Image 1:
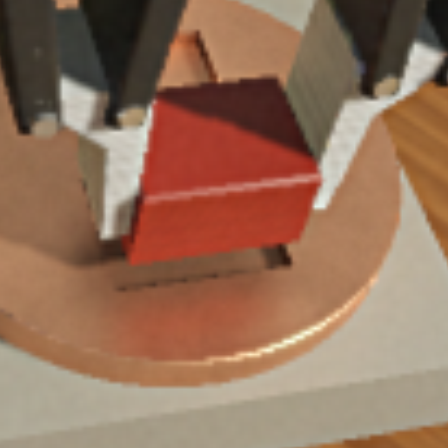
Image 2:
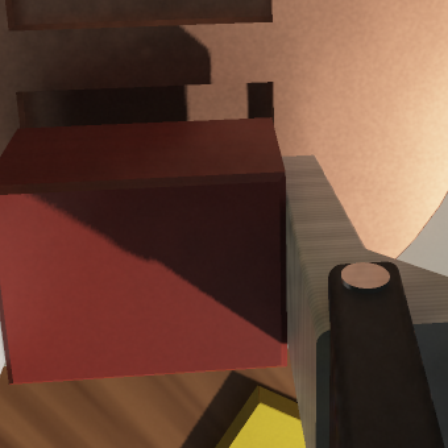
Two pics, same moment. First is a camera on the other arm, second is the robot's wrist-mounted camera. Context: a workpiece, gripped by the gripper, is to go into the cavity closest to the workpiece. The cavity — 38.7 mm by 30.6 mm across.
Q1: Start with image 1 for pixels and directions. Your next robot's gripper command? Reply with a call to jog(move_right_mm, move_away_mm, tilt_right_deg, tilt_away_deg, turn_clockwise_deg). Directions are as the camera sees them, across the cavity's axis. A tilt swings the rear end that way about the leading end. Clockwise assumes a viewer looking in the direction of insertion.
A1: jog(-0.9, 1.0, 0, 0, 0)
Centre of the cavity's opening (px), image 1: [185, 221]
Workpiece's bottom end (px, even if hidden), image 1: [195, 202]
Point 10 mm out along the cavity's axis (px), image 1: [193, 190]
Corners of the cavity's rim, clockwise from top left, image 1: [80, 177], [249, 156], [294, 266], [115, 291]
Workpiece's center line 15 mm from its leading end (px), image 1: [208, 153]
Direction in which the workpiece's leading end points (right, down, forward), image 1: [-0.08, 0.53, 0.84]
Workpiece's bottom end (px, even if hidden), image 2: [152, 208]
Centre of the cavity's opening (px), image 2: [152, 179]
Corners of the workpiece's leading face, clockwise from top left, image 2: [25, 131], [265, 121], [268, 279], [44, 292]
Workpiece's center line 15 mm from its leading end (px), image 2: [145, 260]
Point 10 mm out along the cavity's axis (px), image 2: [148, 208]
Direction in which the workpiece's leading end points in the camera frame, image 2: [-0.08, -0.30, 0.95]
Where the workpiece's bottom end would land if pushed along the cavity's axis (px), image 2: [155, 186]
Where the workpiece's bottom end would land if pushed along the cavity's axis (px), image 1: [189, 225]
